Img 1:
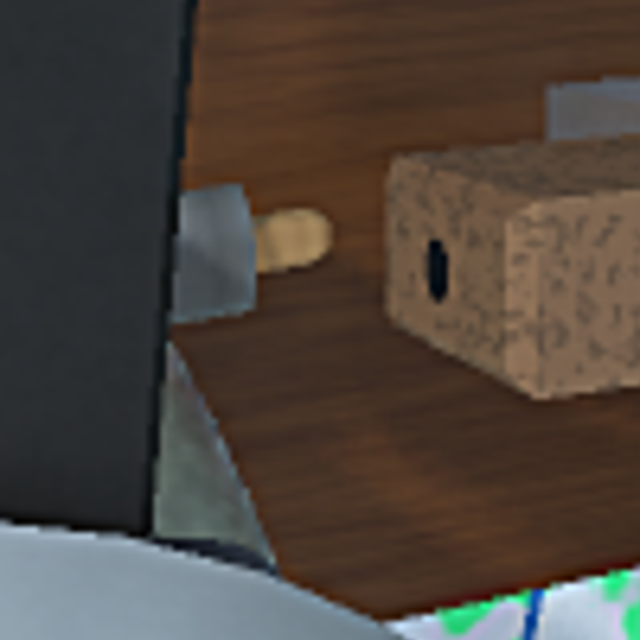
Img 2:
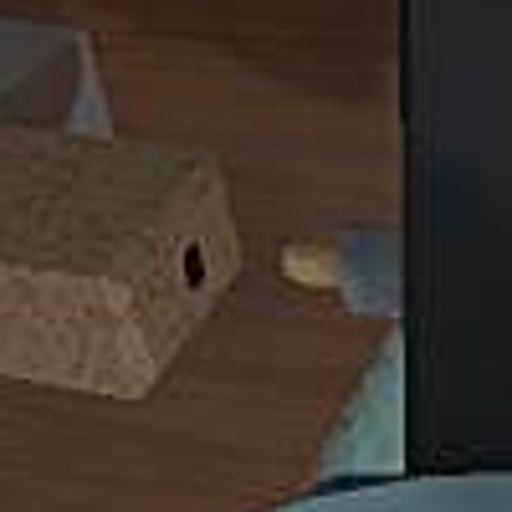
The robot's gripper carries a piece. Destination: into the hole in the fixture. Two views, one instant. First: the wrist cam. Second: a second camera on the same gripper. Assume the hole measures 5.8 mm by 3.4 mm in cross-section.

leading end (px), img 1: (324, 233)
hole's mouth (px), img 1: (436, 270)
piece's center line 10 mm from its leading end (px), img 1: (222, 250)
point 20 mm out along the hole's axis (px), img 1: (225, 294)
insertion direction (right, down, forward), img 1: [0.97, -0.08, 0.25]
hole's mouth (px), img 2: (194, 266)
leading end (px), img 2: (286, 261)
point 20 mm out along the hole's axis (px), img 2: (360, 292)
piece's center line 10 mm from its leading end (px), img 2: (365, 269)
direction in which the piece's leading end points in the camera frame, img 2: [-0.96, -0.07, 0.29]
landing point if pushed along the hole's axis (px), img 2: (226, 252)
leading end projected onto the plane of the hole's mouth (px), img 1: (400, 225)

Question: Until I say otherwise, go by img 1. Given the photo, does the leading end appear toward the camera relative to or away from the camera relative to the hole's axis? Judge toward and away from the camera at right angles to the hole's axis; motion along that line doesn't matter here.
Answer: away

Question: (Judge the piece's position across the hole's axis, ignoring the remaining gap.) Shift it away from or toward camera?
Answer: Toward

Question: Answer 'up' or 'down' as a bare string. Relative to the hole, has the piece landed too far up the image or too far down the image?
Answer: up

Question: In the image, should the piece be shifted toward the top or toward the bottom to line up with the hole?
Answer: Toward the bottom

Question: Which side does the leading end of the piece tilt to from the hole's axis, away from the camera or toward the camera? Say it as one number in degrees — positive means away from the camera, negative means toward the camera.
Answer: -1

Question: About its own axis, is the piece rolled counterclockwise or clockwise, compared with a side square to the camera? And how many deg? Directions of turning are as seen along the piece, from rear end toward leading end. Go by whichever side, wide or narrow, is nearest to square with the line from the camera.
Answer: Unclear from this view: probably between 56° clockwise and 5° clockwise. A closer look or another angle would help.

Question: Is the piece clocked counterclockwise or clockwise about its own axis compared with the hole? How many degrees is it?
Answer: Unclear from this view: probably between 12° clockwise and 17° counterclockwise. I'd look again from closer, or from another side.

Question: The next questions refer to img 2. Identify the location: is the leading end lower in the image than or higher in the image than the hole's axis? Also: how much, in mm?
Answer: 2.2 mm higher

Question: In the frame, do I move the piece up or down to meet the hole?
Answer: down
